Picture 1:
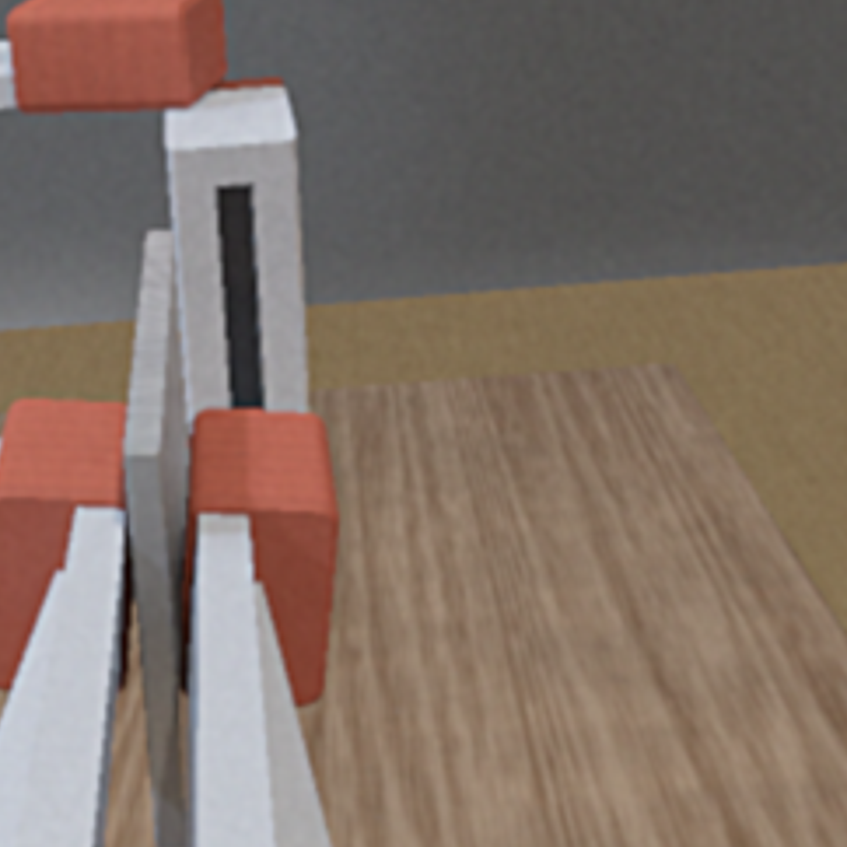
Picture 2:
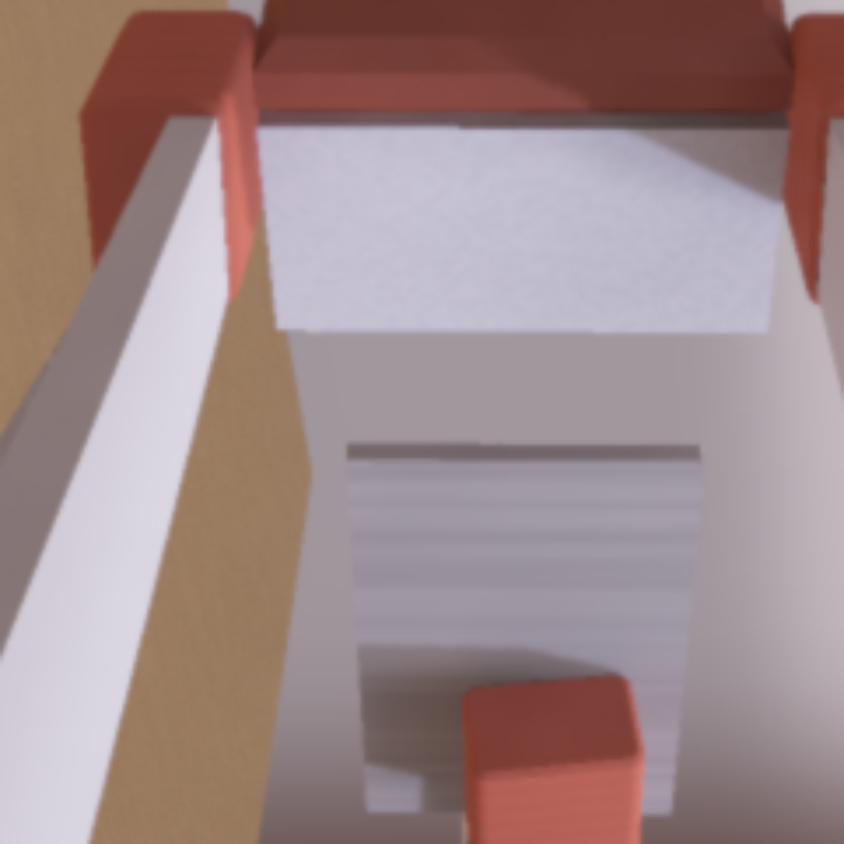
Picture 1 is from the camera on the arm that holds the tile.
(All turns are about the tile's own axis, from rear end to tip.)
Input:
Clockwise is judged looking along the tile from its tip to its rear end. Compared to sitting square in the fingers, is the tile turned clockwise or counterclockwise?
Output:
Clockwise
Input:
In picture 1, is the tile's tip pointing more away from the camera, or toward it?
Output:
Away
